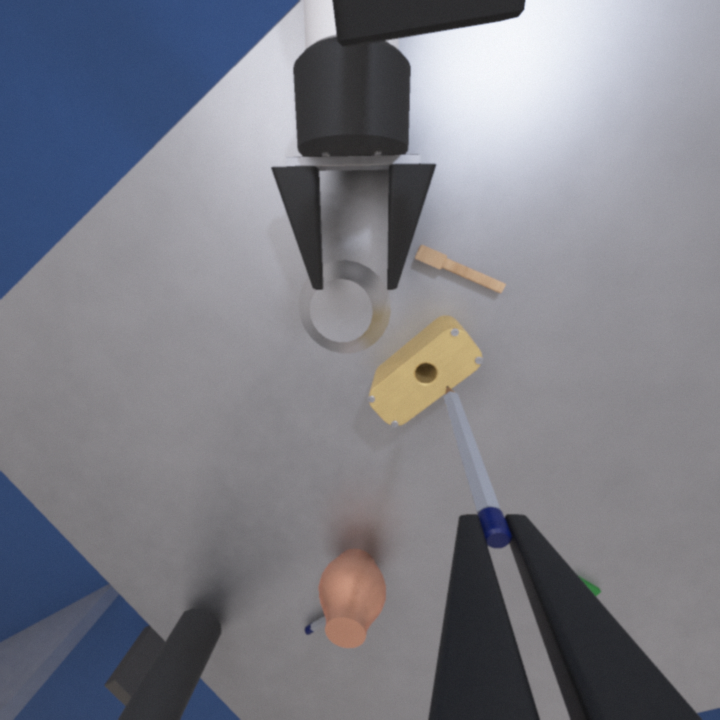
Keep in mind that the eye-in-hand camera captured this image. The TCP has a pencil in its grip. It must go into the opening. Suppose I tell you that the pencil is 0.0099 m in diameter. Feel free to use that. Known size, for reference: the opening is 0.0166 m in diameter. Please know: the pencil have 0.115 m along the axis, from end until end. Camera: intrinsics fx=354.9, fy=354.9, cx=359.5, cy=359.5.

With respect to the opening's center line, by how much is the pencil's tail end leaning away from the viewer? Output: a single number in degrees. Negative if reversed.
+8
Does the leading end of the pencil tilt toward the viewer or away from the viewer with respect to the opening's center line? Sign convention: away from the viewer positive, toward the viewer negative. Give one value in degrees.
-8
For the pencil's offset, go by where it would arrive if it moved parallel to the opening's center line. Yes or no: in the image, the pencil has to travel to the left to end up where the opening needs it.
Yes
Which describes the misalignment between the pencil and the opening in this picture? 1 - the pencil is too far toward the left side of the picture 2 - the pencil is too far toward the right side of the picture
2
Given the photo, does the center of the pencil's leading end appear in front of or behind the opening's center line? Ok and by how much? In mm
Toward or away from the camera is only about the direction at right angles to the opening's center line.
In front, 1.7 mm
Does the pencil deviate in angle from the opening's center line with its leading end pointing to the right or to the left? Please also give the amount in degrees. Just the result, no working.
Left, 1°
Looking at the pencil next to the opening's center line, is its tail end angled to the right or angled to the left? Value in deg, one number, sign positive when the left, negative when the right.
-1
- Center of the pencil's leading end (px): (447, 386)
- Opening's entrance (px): (425, 373)
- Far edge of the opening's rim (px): (428, 383)
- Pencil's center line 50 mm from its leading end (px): (462, 431)
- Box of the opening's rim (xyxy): [414, 363, 437, 384]
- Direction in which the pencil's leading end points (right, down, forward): [0.07, -0.40, 0.91]
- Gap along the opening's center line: 37.7 mm
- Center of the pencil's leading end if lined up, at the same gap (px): (428, 392)
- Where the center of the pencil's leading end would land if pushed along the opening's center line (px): (442, 368)
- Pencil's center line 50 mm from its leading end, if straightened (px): (457, 421)
